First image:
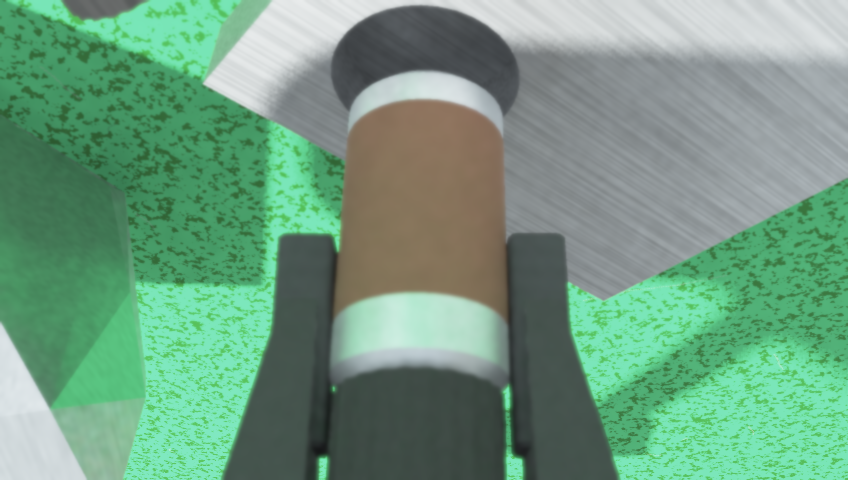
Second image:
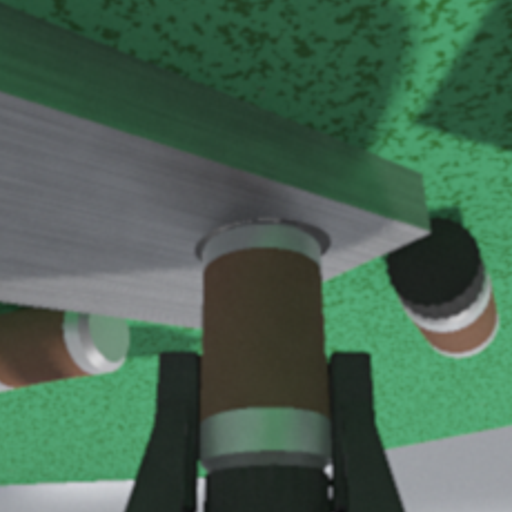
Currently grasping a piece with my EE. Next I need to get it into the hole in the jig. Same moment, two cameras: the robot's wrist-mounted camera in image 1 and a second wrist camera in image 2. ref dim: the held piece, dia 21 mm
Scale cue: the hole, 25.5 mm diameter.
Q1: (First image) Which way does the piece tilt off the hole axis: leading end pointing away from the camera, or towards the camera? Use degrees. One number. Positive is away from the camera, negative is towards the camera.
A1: -6

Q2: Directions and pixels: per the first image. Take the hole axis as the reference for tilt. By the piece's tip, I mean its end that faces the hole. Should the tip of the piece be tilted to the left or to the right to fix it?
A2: The tip should be tilted to the right.

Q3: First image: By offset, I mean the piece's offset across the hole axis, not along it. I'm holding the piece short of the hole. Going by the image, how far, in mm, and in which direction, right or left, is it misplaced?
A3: 0.6 mm, right

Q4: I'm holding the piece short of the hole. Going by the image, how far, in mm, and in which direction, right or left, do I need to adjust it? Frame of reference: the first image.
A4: 0.6 mm, left

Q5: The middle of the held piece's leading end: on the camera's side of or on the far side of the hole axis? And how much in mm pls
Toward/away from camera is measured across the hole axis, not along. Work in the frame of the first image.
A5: 4.5 mm to the far side

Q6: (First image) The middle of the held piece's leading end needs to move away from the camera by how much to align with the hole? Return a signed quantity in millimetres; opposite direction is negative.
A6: -4.5

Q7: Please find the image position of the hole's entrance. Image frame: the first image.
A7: (424, 80)

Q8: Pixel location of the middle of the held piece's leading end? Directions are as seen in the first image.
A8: (426, 110)

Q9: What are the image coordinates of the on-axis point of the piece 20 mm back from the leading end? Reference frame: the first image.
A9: (422, 236)

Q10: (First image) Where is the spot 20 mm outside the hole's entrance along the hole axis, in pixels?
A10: (413, 196)

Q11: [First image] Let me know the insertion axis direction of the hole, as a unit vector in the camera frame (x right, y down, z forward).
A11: [0.07, -0.81, 0.58]

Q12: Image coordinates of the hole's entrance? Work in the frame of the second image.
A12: (263, 249)

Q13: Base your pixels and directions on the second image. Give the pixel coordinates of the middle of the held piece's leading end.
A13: (261, 245)

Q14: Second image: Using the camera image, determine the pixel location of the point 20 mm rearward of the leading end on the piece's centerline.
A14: (263, 349)

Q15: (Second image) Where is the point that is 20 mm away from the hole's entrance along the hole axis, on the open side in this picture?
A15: (270, 353)

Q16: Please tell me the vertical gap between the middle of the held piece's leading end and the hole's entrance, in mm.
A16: 1.2

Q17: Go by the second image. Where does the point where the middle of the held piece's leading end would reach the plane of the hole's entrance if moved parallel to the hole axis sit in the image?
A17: (261, 239)

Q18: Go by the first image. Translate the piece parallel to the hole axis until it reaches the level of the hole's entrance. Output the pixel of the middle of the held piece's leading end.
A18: (426, 104)

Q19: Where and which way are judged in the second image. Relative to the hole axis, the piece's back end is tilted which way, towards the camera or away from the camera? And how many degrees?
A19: 7 deg towards

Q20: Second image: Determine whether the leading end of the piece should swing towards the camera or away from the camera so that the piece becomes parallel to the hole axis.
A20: towards
